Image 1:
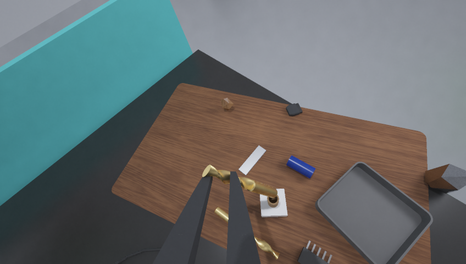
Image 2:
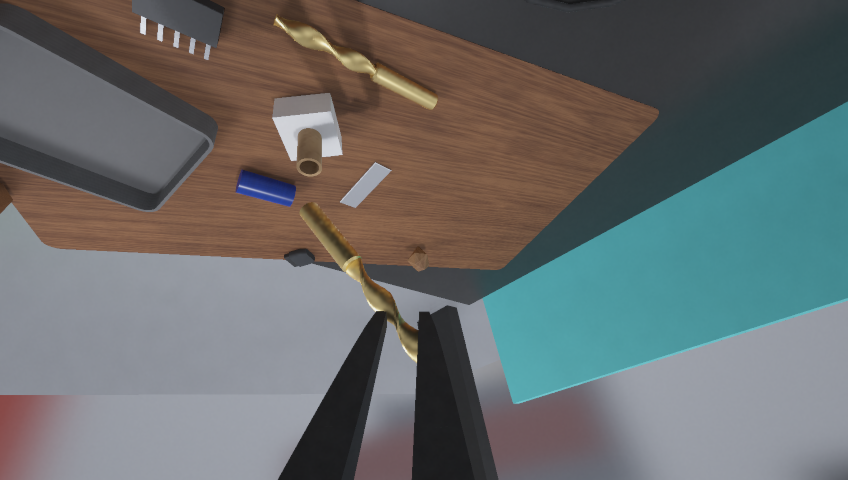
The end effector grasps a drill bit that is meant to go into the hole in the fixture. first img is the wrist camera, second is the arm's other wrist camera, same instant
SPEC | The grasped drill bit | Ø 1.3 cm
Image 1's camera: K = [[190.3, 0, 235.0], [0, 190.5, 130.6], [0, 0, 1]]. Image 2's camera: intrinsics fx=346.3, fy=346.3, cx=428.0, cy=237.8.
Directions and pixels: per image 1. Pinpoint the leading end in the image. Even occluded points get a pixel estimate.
(273, 192)
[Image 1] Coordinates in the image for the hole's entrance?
(273, 198)
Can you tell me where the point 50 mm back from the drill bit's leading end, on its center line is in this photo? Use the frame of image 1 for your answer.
(252, 185)
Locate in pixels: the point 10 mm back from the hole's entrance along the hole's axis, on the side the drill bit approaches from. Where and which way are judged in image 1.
(273, 197)
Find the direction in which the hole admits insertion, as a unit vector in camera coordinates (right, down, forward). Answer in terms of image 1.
[0.17, 0.48, 0.86]
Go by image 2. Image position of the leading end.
(308, 208)
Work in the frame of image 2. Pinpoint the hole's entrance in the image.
(309, 167)
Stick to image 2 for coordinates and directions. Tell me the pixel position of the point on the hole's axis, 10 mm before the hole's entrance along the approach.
(309, 177)
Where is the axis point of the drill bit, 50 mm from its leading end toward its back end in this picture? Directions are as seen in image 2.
(349, 260)
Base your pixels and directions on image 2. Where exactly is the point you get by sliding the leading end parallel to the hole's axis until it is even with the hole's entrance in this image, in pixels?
(308, 168)
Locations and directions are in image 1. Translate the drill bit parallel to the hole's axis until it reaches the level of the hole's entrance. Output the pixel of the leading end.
(273, 197)
